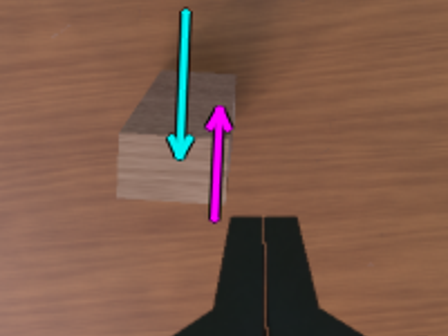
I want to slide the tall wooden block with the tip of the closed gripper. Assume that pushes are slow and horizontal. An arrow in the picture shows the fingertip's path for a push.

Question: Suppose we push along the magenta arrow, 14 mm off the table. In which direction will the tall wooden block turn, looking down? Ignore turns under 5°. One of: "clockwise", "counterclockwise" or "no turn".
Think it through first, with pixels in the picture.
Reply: The push goes from (214, 218) to (219, 109).
In the picture, it goes mostly up.
The center of mass is at (187, 125). Projected to the push's height, it's at (195, 101).
The push's line passes right of the center of mass.
Pushing up, right of the center of mass, turns it counterclockwise.
Answer: counterclockwise
